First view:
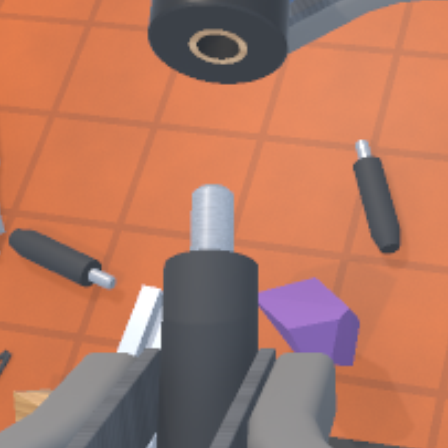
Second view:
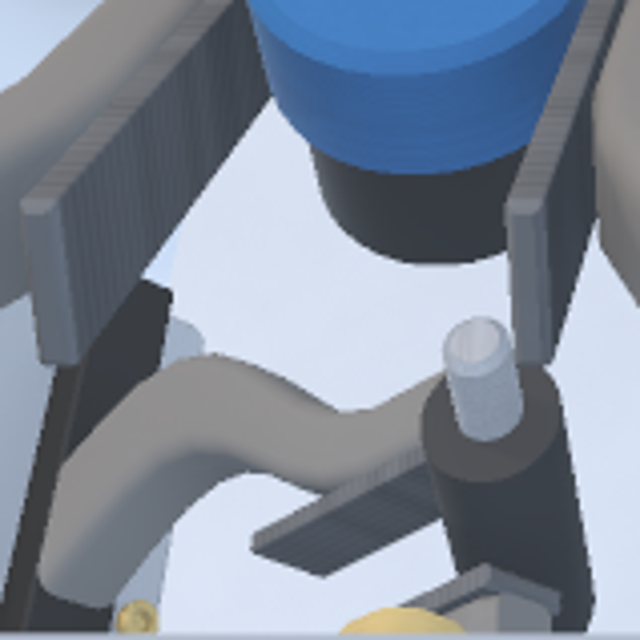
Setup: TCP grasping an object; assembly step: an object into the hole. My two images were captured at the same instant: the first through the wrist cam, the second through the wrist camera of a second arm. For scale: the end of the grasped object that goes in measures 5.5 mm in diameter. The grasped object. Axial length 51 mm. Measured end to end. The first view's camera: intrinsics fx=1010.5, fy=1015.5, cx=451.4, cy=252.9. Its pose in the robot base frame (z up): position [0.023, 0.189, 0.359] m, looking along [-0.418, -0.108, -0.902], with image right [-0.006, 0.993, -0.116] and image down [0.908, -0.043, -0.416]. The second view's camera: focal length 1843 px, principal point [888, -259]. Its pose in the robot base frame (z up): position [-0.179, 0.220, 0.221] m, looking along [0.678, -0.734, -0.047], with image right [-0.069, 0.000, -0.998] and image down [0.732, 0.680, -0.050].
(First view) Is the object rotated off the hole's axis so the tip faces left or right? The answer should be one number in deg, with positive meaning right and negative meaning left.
-3
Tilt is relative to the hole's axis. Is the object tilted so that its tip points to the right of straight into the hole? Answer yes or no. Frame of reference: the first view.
no
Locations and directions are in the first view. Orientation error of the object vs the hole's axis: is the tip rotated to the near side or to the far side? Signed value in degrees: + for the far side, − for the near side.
-1
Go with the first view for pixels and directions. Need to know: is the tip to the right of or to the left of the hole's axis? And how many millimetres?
right, 1 mm
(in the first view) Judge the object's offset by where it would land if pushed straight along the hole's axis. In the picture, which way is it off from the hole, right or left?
right
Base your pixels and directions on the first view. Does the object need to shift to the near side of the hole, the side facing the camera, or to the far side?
far
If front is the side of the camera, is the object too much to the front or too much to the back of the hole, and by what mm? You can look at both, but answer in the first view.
Too much to the front, 1 mm.
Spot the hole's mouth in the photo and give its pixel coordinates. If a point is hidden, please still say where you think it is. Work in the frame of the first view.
[218, 46]
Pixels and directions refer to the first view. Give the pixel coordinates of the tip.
[213, 190]
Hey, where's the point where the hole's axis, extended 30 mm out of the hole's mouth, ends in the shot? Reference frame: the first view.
[201, 237]
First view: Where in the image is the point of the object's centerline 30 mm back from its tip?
[208, 412]
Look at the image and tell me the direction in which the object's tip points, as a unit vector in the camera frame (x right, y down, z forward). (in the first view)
[-0.07, -0.92, 0.37]
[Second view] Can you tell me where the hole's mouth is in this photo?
[457, 151]
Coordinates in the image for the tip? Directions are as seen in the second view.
[474, 340]
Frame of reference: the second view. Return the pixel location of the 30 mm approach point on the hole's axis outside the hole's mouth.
[492, 369]
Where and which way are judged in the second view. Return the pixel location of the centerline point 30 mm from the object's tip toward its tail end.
[516, 531]
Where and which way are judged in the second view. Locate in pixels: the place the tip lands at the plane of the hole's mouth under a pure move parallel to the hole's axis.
[445, 165]
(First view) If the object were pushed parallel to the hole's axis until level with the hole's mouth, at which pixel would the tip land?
[225, 43]
